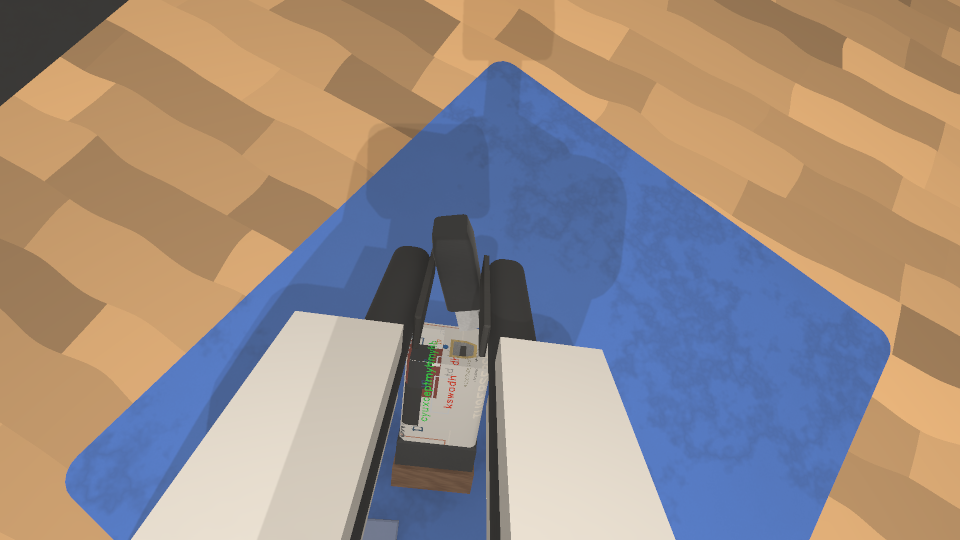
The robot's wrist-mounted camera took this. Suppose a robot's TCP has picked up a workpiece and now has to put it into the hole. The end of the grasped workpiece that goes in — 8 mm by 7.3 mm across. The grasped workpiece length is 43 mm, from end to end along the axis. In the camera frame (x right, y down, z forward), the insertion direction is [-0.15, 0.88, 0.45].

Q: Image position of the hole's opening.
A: (463, 349)

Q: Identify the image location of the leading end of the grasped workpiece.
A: (470, 322)

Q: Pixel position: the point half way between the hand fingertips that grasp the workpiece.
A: (459, 264)

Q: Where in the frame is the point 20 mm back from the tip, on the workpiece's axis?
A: (462, 282)

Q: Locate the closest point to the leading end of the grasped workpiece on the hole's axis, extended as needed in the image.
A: (467, 321)

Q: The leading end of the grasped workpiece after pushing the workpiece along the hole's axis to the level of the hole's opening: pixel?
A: (465, 350)

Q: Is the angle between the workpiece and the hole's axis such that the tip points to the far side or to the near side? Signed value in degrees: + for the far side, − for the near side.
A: 17

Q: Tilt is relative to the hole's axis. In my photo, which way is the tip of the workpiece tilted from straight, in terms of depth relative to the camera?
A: Away from the camera

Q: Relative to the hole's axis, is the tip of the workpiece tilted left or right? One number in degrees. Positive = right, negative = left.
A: 14
